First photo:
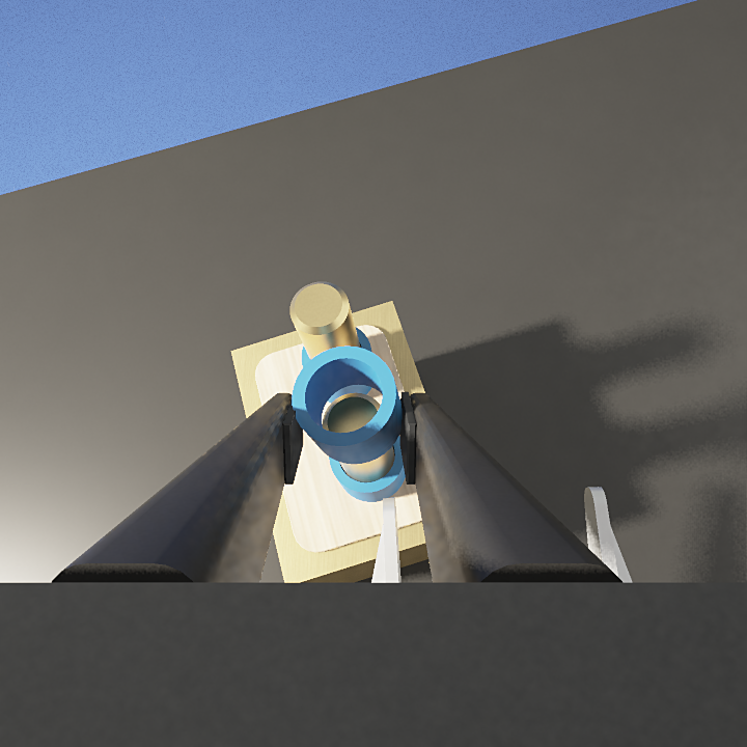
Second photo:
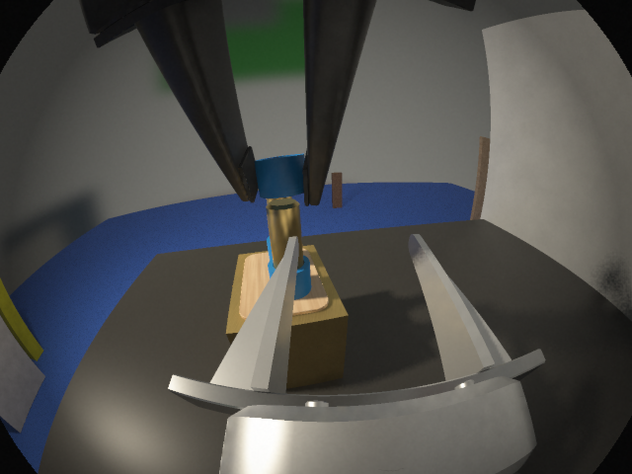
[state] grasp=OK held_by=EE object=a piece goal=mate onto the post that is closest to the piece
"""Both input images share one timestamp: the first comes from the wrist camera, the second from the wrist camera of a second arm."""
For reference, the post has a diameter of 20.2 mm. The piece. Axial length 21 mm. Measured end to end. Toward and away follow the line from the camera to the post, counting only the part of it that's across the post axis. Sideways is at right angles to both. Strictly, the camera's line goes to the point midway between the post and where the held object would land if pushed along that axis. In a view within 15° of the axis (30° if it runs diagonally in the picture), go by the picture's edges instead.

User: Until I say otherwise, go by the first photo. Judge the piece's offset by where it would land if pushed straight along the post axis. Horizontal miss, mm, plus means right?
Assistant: 1 mm

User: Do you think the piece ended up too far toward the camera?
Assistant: Yes

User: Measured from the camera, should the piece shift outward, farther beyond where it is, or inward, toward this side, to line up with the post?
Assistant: Outward
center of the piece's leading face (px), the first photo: (356, 417)
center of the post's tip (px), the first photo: (353, 421)
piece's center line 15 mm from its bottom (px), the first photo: (347, 401)
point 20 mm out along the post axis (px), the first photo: (344, 400)
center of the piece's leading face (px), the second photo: (283, 192)
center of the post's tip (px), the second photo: (282, 201)
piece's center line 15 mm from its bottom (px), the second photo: (280, 167)
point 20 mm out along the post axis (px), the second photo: (279, 168)
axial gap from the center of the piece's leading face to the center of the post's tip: 6 mm
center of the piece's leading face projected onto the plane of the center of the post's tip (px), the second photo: (284, 202)
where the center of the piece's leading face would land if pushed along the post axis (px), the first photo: (358, 423)
